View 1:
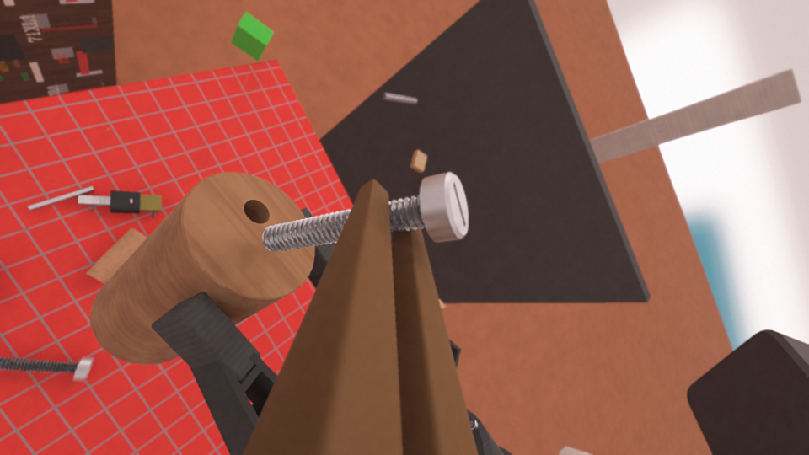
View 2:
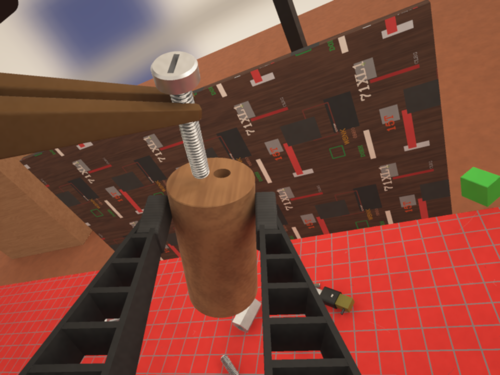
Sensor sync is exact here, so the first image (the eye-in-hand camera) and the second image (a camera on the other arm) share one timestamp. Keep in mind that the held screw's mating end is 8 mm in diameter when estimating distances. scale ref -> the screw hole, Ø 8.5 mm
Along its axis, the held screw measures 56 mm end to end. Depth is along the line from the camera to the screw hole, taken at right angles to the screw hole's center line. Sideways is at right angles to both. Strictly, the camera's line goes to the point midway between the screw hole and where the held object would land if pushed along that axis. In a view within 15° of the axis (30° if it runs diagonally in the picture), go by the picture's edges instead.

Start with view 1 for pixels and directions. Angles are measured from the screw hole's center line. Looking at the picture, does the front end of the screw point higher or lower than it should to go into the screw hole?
higher
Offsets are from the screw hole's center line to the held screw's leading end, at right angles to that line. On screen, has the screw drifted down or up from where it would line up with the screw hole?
Down
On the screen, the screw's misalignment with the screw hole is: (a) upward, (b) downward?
(b) downward
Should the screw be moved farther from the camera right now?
Yes
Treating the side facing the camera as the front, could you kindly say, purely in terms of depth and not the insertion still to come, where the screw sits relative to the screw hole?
In front of it
